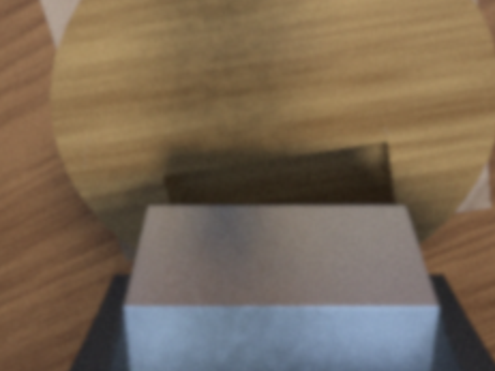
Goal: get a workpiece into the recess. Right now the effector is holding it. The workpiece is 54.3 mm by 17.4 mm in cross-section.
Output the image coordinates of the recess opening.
(281, 195)
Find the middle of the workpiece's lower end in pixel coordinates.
(276, 238)
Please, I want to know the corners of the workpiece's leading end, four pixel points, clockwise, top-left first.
(148, 205), (405, 205), (398, 269), (153, 269)
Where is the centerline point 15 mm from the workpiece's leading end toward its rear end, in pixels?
(278, 298)
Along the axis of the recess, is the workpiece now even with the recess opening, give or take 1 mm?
no
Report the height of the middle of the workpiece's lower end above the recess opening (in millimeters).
30.7
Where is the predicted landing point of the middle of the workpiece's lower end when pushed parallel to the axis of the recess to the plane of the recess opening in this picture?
(272, 149)
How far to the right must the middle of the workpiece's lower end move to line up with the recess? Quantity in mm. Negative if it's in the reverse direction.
1.7
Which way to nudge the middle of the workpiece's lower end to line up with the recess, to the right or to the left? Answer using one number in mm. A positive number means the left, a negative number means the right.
-1.7
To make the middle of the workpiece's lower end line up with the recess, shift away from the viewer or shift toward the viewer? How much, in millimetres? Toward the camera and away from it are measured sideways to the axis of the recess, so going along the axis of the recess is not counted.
15.1 mm away
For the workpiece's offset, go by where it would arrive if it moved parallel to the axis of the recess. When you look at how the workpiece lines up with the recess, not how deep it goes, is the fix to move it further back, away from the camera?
Yes
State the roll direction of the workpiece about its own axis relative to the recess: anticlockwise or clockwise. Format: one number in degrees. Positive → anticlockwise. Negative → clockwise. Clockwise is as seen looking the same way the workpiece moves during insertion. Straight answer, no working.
-10
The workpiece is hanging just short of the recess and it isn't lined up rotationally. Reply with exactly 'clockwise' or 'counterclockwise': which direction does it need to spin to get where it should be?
counterclockwise
